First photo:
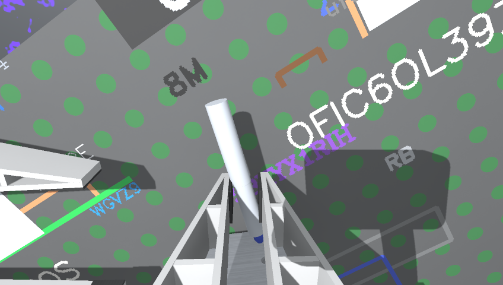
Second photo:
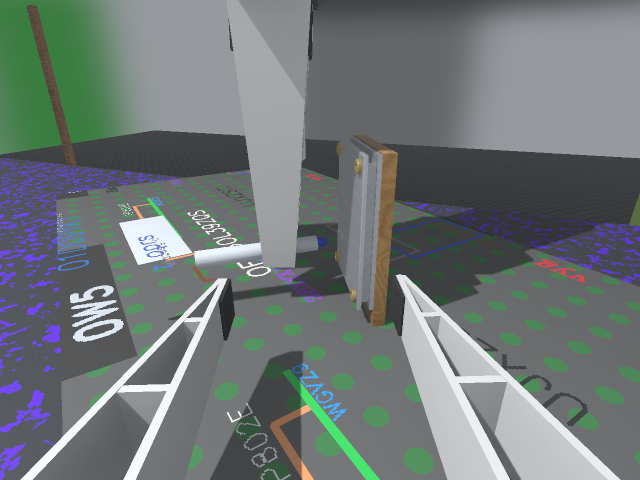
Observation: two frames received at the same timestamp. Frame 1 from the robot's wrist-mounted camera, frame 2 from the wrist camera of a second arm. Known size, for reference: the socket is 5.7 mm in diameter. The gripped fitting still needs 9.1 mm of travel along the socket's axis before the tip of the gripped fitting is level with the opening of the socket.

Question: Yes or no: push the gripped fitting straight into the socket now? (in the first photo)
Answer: No. Swing the gripped fitting's tail end 8° to the right and 2° nearer to the camera, pivoting on its tip. Shift the gripped fitting 2 mm to the right and 2 mm nearer to the camera. Then push it straight in.
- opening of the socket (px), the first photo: (267, 259)
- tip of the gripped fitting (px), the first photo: (260, 241)
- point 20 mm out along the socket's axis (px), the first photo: (262, 225)
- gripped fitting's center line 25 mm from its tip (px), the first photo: (246, 196)
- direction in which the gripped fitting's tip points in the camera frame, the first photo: [0.26, 0.90, 0.33]
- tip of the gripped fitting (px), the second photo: (326, 241)
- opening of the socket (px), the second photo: (342, 235)
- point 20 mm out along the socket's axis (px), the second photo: (306, 237)
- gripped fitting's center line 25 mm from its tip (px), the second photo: (282, 247)
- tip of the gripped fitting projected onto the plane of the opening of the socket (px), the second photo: (342, 240)
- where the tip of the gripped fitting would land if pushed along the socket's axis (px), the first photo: (262, 256)

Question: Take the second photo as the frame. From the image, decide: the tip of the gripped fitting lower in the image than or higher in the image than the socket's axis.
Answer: lower

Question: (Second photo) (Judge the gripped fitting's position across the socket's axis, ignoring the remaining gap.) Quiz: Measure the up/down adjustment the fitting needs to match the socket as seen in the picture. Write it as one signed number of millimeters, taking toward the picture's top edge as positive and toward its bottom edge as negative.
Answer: +3 mm
